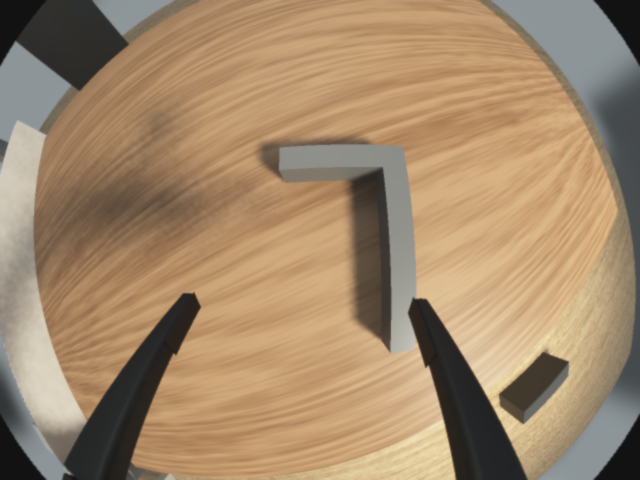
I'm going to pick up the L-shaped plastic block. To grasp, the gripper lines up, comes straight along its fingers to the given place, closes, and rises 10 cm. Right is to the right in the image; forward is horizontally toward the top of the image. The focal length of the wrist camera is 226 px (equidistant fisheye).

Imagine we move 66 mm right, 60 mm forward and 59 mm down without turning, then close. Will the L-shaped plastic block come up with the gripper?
No

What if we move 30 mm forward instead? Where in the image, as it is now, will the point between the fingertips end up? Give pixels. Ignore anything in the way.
(298, 232)

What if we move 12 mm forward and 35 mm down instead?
(306, 273)
